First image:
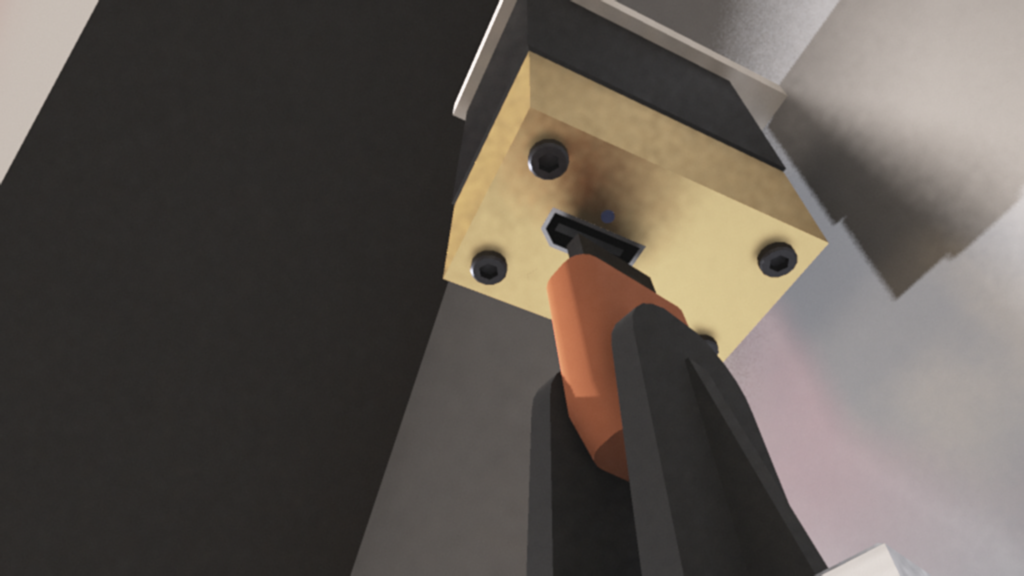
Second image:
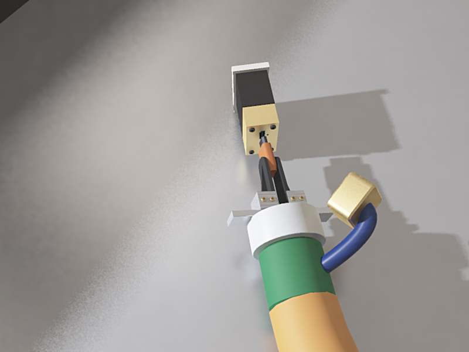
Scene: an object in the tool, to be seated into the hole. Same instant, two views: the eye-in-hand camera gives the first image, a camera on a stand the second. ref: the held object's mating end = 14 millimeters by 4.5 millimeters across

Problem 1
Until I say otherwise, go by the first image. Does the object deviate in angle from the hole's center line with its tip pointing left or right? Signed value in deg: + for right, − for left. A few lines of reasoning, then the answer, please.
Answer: Tip at (604, 265)
10 mm back along its center line: (617, 306)
If it were straight, that would be at (611, 307)
The difference has a component of 5.9 px right
At about 7.4 px/mm, that's 5.9 / 7.4 = 0.8 mm
Its rear end leans asin(0.8 / 10) = 5° that way, so its tip points left
Answer: -5
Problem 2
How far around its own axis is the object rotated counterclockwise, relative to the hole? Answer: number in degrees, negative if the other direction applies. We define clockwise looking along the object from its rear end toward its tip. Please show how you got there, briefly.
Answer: Across its tip, its midline runs from (595, 275) to (614, 254)
Matched to the hole, that would run from (597, 276) to (612, 253)
So it's rolled about 11° clockwise
Answer: -11
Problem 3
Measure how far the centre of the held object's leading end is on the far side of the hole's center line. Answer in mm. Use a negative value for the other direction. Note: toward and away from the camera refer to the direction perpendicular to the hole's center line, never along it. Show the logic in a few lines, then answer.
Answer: The first image: tip at (604, 265), hole at (590, 243)
The second image: tip at (262, 140), hole at (262, 135)
Let g be the gap along the axis, d the offset away from the first image's camera, and s the offset to the right in the first image
s ≈ 1.7 mm
In the first image it looks 3.6 mm out along the axis: 0.55 g + 0.83 d - 0.01 s = 3.6
In the second image it looks 4.4 mm out along the axis: 0.83 g + 0.26 d + 0.5 s = 4.4
Solving: g = 3.7 mm, d = 1.9 mm
Answer: 1.9
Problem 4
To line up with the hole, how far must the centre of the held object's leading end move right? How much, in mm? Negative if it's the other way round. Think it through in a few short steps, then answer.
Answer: Tip at (604, 265), hole at (590, 243)
Gap along the axis ≈ 3.8 mm
Pushed straight in, it lands at (602, 251)
Its miss has a component of 11.2 px right
Scale that way ≈ 6.65 px/mm
Offset = 11.2 / 6.65 = 1.7 mm
Answer: -1.7
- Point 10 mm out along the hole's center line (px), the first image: (595, 282)
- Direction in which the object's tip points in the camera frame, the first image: [-0.06, -0.58, 0.81]
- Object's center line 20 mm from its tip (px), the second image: (267, 157)
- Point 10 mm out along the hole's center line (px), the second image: (264, 143)
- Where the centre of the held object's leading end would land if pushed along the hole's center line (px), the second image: (261, 136)
